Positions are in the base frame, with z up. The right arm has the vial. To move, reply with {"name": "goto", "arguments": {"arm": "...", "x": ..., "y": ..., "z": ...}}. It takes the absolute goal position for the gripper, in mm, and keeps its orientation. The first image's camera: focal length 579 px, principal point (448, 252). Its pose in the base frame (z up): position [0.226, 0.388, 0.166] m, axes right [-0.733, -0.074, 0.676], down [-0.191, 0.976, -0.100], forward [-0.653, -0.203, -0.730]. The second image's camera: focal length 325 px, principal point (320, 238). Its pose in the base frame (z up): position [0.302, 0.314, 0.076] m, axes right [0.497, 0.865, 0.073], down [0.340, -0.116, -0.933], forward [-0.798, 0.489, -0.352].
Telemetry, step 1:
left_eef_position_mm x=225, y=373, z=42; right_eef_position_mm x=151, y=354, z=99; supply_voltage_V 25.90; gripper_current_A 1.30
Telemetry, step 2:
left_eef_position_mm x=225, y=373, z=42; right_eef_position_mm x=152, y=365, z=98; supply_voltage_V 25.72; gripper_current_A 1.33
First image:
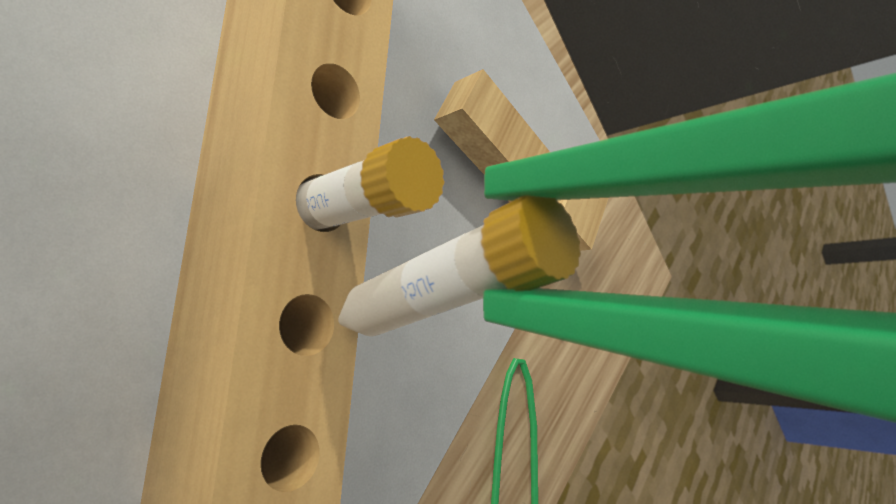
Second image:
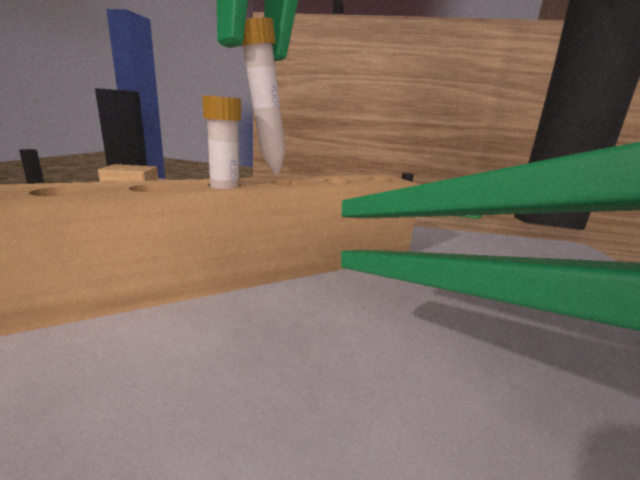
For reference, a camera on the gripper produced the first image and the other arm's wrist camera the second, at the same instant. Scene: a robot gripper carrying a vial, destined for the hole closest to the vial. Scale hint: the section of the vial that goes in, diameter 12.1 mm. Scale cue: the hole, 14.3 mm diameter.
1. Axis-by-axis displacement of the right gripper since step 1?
x=1, y=11, z=-1

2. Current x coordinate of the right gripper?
152

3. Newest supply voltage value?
25.72 V
